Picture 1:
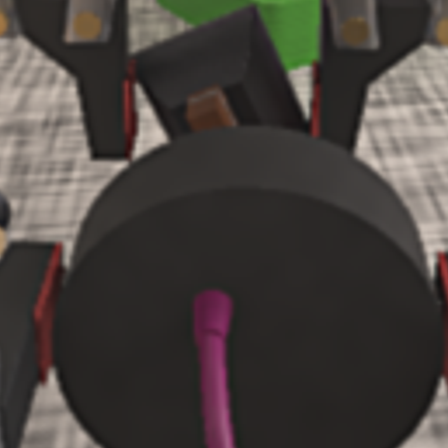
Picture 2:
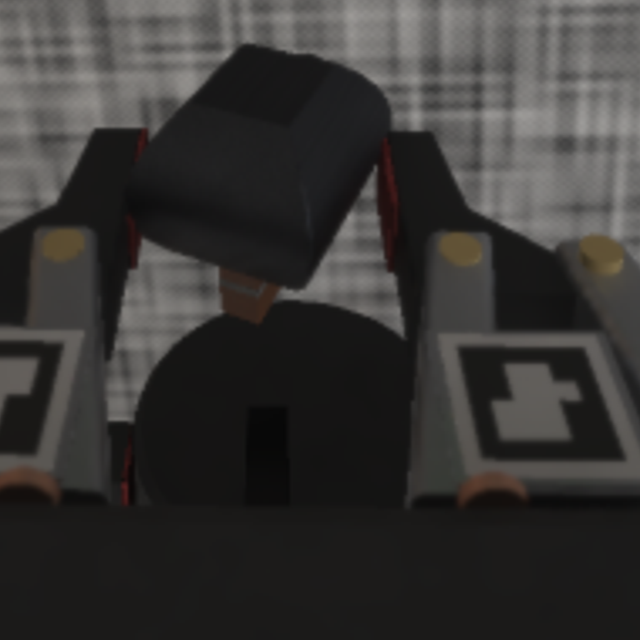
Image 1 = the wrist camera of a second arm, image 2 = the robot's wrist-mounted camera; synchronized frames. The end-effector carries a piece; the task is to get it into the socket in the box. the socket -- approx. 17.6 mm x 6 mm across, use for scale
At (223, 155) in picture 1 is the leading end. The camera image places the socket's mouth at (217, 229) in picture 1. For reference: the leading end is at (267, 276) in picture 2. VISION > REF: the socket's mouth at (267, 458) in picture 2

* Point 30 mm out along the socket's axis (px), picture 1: (225, 123)
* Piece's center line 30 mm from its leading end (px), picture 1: (226, 75)
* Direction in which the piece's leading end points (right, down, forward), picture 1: [-0.01, 0.41, -0.91]
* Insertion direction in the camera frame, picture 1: [-0.03, 0.41, -0.91]
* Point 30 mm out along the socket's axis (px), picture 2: (268, 293)
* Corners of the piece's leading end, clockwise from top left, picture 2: (274, 233), (307, 243), (259, 324), (222, 312)
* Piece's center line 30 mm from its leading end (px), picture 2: (265, 83)
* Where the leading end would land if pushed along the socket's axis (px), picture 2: (265, 428)
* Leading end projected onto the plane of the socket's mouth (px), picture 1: (216, 260)
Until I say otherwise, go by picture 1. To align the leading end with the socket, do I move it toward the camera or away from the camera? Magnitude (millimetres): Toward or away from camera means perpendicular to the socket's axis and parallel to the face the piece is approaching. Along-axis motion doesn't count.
Toward, 4.9 mm
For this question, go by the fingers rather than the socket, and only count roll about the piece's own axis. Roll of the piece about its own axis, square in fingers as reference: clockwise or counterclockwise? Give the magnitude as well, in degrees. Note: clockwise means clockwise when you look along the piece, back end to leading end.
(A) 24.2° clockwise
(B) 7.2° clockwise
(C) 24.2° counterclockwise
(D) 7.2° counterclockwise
A
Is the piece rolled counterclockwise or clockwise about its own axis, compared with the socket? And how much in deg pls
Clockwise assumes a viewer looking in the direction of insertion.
Clockwise, 24.2°
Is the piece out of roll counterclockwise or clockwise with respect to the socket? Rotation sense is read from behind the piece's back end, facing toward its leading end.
Clockwise
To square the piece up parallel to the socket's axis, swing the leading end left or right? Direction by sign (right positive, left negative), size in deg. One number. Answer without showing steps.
-0.7
